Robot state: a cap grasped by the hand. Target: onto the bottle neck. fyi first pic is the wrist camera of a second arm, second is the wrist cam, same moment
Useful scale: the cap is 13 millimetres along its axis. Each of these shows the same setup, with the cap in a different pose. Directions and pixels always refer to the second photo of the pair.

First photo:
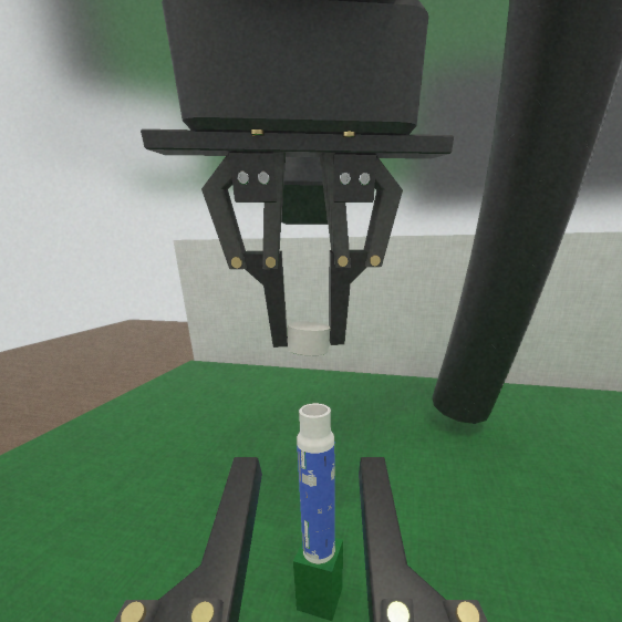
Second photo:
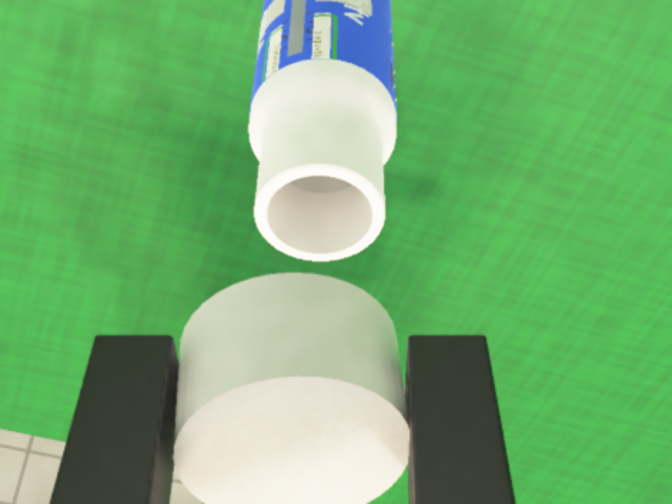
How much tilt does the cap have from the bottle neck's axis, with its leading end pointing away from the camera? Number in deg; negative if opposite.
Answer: 1

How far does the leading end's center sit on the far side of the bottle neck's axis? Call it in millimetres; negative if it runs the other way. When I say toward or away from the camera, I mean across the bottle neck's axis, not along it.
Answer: -9.9
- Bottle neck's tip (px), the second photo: [319, 215]
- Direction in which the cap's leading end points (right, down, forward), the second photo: [-0.08, -0.61, 0.79]

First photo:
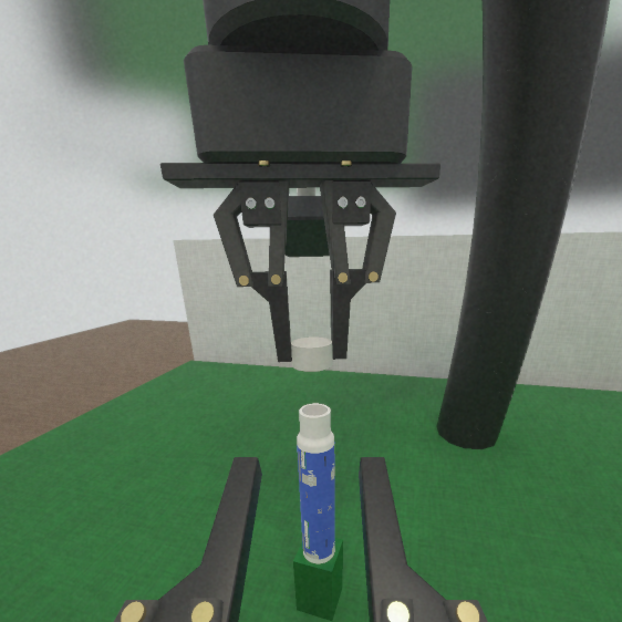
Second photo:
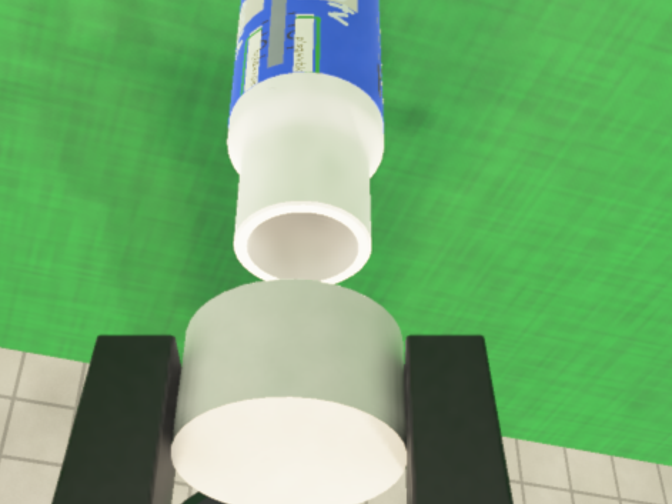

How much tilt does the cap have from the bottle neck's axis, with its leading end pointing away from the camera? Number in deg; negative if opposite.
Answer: 0

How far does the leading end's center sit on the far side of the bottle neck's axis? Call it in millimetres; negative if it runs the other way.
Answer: -11.8
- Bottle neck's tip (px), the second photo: [302, 248]
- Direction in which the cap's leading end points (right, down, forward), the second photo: [0.00, -0.71, 0.71]

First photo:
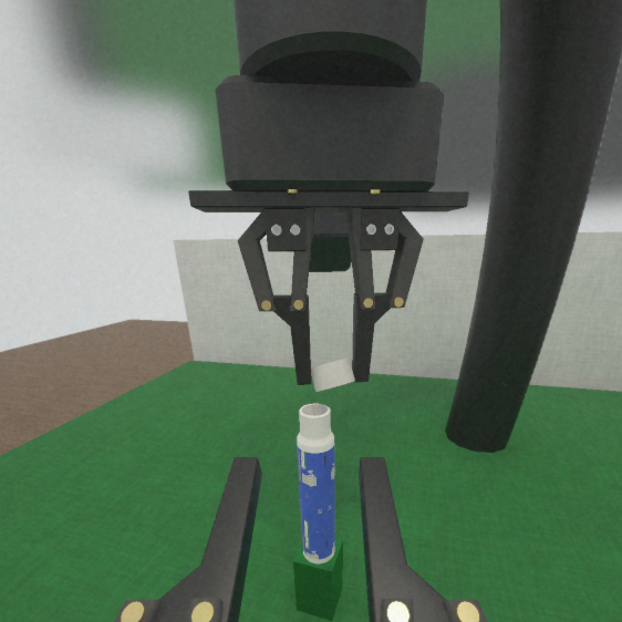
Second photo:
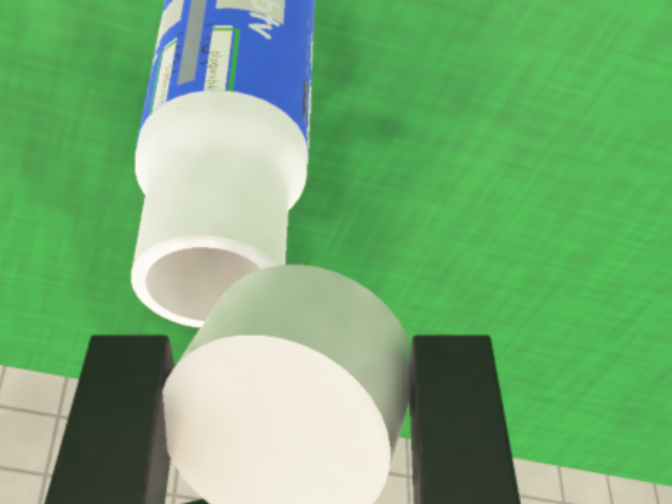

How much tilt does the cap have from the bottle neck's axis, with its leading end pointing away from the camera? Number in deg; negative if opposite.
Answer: 21

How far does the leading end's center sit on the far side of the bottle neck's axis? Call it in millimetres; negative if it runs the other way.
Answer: -4.8
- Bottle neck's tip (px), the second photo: [207, 286]
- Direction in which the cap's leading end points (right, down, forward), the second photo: [0.23, -0.38, 0.90]

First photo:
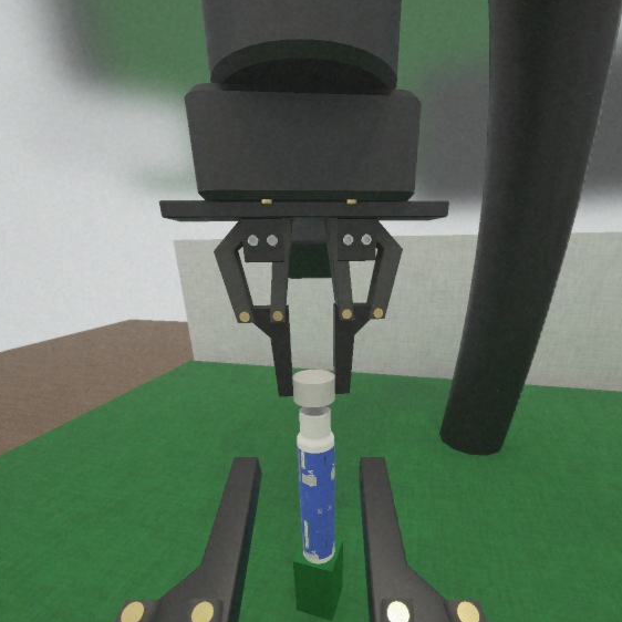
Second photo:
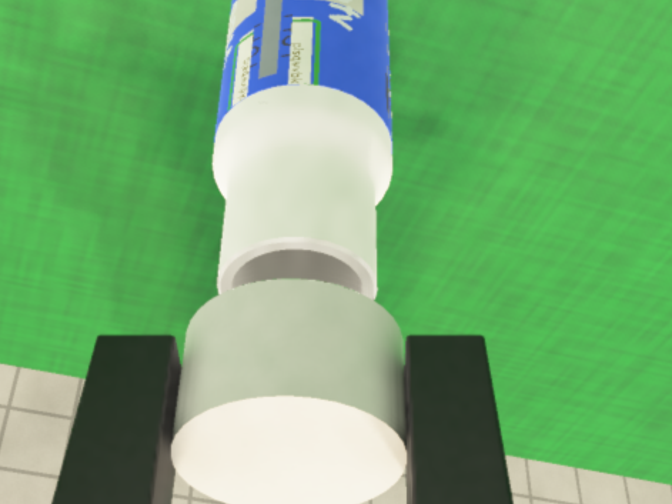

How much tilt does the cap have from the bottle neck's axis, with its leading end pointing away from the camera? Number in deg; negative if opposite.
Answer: 0

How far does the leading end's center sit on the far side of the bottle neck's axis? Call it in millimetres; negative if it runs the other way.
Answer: 0.1
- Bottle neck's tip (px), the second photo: [297, 290]
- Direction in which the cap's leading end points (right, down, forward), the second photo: [0.00, -0.70, 0.71]
